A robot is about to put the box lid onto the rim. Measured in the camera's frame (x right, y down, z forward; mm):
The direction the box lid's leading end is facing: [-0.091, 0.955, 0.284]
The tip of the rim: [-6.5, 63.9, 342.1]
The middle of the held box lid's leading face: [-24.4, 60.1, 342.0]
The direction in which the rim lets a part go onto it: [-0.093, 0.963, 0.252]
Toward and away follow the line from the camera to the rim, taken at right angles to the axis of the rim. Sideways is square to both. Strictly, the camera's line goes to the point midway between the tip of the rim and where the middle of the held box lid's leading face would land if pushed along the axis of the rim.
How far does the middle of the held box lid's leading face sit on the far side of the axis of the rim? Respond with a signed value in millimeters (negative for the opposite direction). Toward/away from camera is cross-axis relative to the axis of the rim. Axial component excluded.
1
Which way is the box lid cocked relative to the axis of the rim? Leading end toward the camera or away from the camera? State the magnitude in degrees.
Away, 2°
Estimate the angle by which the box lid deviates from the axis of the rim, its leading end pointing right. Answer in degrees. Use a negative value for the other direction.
0
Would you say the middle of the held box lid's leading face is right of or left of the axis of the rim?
Left
